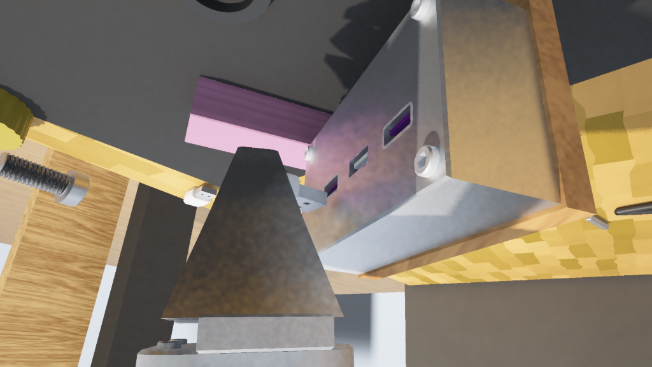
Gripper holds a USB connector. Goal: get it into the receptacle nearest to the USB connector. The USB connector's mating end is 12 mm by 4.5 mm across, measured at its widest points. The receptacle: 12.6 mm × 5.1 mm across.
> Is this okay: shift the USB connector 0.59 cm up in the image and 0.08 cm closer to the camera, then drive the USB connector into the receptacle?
No. Tilt the USB connector's back end 5° down in the image and 15° farther from the camera, pivoting on its tip. Then make that move, and guide it straight in.
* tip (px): (317, 202)
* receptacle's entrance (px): (330, 187)
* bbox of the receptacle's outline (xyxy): [323, 174, 338, 200]
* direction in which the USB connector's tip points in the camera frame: [0.80, 0.26, 0.54]
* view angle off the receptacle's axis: 72°
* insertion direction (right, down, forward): [0.93, 0.19, 0.31]
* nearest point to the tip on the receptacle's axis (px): (321, 185)
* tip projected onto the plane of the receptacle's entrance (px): (326, 204)
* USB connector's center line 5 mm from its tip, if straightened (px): (302, 200)
